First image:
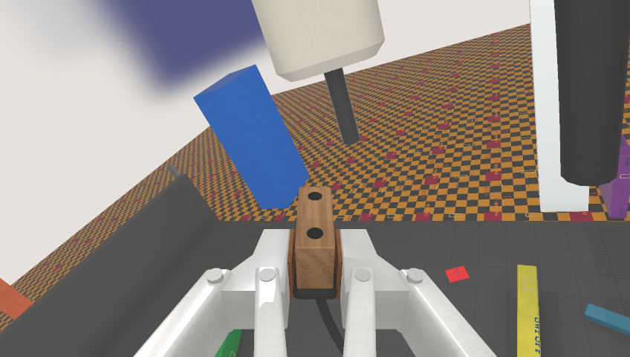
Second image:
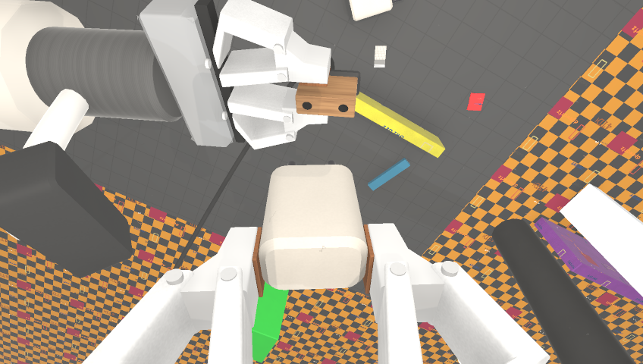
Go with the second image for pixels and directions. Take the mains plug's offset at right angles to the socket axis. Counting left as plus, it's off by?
1 mm
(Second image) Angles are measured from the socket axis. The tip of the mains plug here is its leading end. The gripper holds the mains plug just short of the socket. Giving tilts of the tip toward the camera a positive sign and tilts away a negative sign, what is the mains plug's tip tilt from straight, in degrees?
-18°
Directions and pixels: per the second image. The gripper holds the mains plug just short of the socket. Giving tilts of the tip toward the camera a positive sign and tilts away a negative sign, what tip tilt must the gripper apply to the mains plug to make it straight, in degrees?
+18°
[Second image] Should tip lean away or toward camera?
toward
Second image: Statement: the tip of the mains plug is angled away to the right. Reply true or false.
false
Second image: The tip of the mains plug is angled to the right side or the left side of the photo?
It is angled to the left side.
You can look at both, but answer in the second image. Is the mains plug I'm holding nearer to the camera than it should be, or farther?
It's farther than it should be.
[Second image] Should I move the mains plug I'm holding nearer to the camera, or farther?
I should move it nearer.
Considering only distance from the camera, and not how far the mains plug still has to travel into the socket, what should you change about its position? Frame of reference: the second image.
Move it closer to the camera
